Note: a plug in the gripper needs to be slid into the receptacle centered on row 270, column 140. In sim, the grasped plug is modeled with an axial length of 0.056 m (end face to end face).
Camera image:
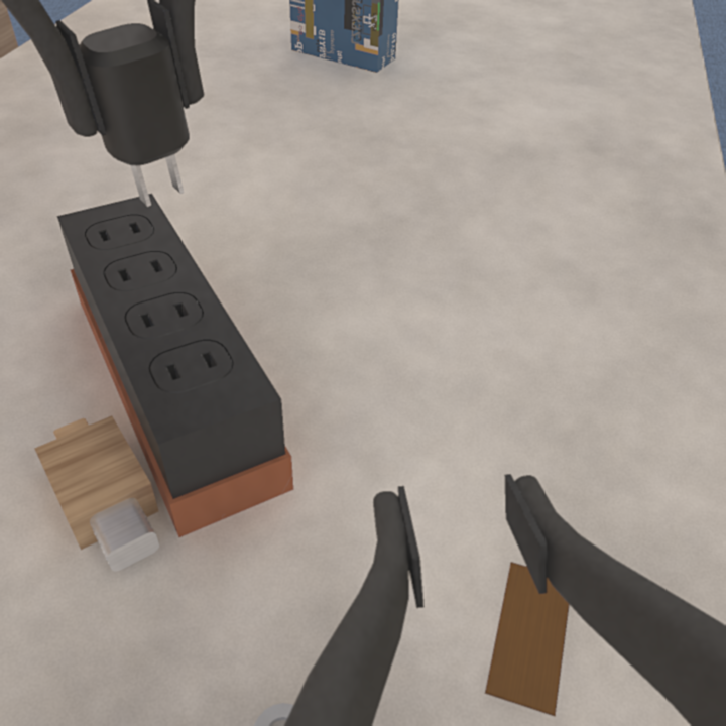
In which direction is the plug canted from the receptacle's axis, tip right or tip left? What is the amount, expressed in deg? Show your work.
Tip at (162, 196)
50 mm back along its center line: (124, 56)
If it were straight, that would be at (135, 54)
The difference has a component of 10.8 px left
At about 3.35 px/mm, that's 10.8 / 3.35 = 3.2 mm
Its back end leans asin(3.2 / 50) = 4° that way, so its tip points right
So: Right, 4 degrees
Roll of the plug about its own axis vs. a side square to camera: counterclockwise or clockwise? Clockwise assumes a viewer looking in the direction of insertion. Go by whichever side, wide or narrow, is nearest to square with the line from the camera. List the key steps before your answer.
Across its tip, its midline runs from (143, 203) to (180, 189)
Square to the camera, that would run from (142, 200) to (182, 192)
So it's rolled about 17° counterclockwise
So: Counterclockwise
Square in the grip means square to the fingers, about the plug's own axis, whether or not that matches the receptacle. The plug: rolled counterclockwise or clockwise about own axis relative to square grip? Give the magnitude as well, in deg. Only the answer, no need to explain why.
Counterclockwise, 2 degrees
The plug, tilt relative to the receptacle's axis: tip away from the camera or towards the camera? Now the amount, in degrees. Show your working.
If it were straight, the plug would be seen about 59° from end-on
It's seen about 59° from end-on
Its back end leans 59 - 59 = 0°
So: 0 degrees
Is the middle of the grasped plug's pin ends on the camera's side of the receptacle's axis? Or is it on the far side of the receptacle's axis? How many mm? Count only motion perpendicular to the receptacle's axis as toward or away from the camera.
Camera's side, 6.6 mm
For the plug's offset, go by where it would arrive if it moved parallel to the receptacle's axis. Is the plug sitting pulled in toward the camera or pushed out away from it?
Pulled in toward the camera, 6.6 mm.
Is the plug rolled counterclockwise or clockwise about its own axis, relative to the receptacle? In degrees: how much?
Counterclockwise, 7 degrees
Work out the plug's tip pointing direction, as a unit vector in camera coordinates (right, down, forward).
[0.03, 0.69, 0.72]
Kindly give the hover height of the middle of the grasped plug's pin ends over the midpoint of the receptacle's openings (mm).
35.0 mm
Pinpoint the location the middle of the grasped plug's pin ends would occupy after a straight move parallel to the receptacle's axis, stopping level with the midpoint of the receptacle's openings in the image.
(177, 274)
